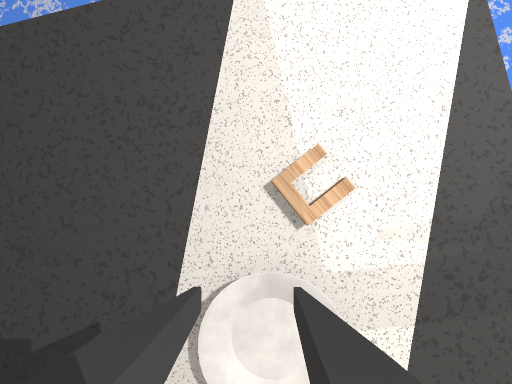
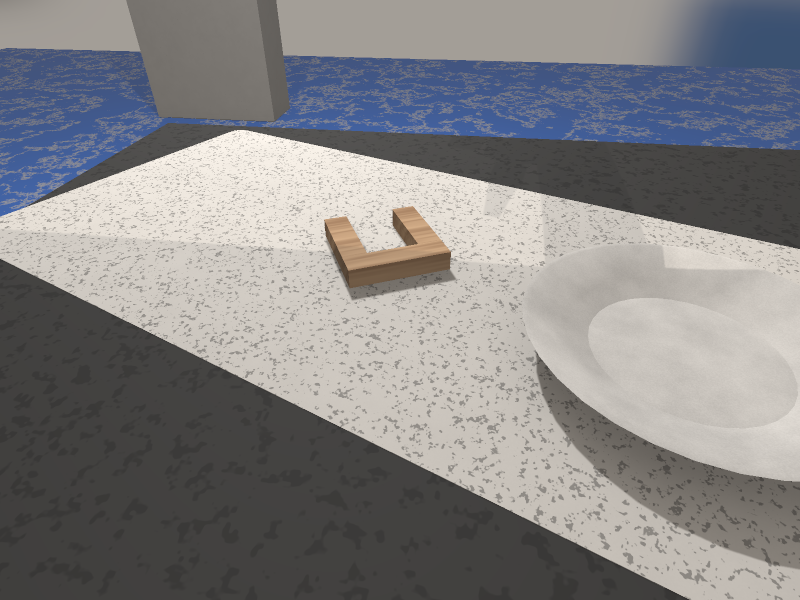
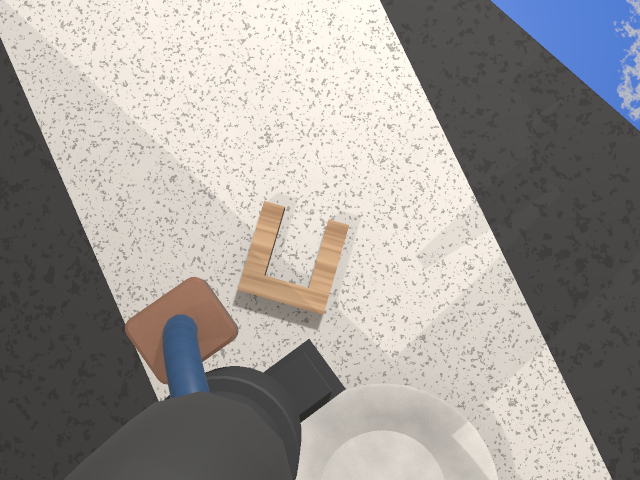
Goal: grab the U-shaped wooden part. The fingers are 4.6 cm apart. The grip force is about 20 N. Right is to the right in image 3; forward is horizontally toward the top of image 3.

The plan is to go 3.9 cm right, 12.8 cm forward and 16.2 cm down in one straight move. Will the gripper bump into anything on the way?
No.
